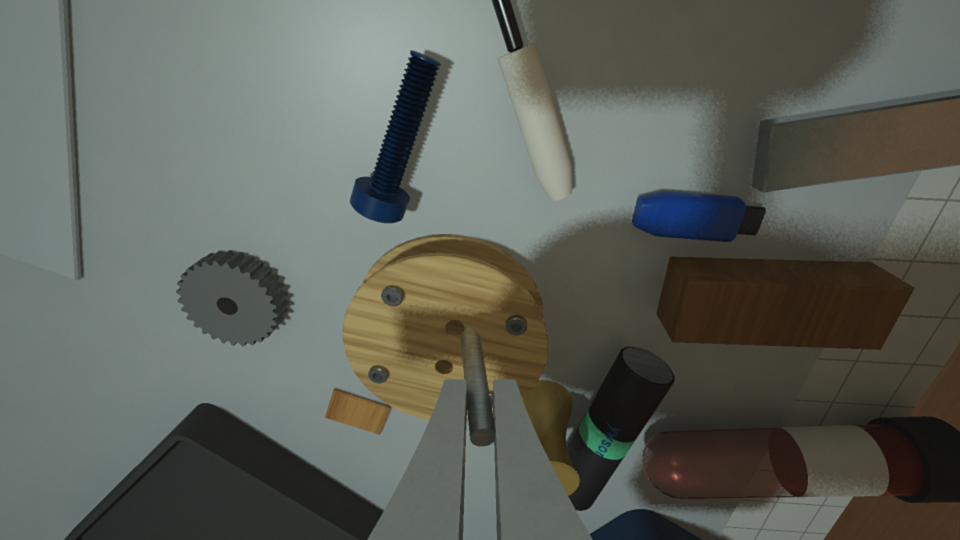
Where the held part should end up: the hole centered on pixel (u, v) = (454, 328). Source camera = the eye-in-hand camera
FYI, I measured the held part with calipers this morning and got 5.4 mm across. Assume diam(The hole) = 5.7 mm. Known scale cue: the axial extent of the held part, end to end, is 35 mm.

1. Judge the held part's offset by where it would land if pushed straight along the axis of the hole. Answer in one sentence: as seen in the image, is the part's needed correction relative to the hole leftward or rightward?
Its needed correction is leftward.

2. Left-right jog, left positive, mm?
4.3 mm

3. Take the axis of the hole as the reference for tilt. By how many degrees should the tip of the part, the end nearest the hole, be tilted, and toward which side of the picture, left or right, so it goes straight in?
9° to the right

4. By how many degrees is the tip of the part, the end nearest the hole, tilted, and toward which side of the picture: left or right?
9° to the left

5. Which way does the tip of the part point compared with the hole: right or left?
Left

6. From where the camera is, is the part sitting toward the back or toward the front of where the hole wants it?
front
